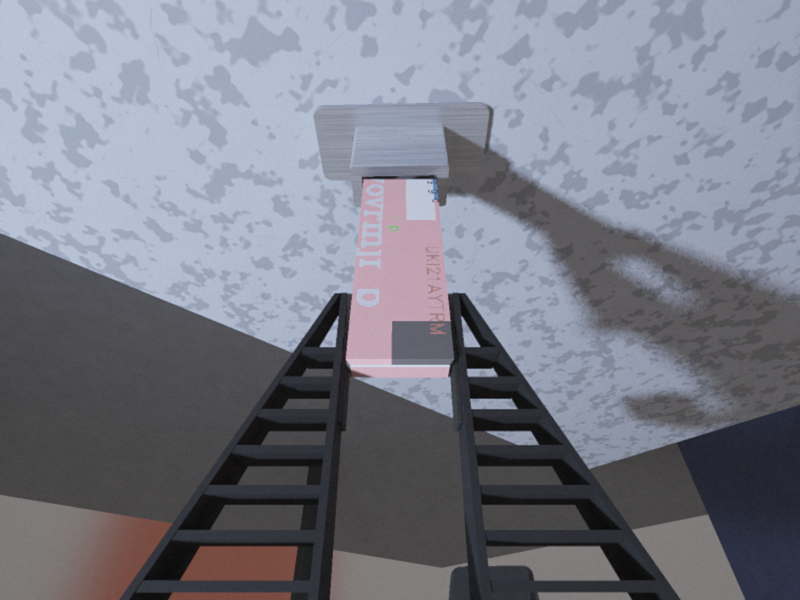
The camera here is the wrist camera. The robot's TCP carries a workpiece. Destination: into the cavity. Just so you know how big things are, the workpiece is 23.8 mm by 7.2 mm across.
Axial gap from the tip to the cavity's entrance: 5.0 mm
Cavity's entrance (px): (399, 187)

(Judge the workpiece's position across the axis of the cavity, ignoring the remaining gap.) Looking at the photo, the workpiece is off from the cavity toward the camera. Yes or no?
Yes

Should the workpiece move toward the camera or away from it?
away
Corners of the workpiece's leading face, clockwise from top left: (366, 180), (433, 180), (432, 194), (367, 194)
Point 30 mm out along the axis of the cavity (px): (399, 245)
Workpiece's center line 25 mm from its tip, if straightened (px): (400, 236)
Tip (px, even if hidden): (400, 187)
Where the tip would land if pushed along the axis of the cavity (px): (400, 178)
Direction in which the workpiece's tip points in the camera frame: [0.00, -0.75, 0.66]
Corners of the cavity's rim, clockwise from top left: (361, 176), (437, 175), (436, 197), (363, 199)
